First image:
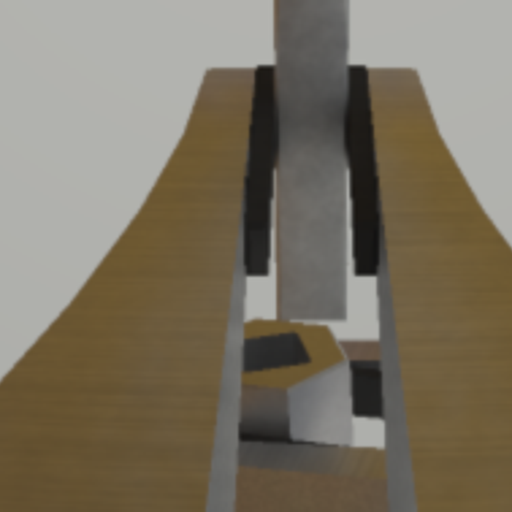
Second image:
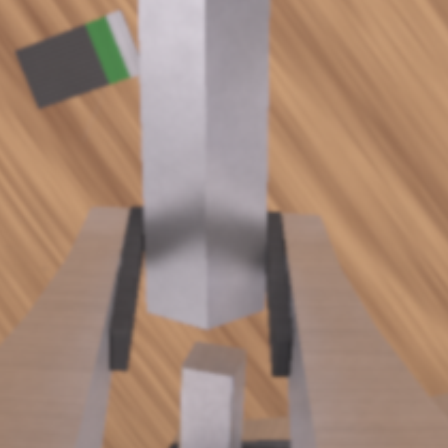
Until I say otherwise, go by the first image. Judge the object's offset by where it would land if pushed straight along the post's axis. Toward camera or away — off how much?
2.5 mm away from the camera.

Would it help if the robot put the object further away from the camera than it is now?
No

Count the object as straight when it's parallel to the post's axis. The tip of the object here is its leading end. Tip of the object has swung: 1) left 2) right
1

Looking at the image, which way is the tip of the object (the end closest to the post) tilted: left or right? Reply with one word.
left

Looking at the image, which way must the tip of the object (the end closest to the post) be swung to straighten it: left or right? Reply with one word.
right

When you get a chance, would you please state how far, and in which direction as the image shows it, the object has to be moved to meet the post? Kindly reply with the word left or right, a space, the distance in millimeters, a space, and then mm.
right 3.9 mm

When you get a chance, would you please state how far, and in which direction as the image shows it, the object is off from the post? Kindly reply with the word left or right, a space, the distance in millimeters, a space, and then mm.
left 3.9 mm
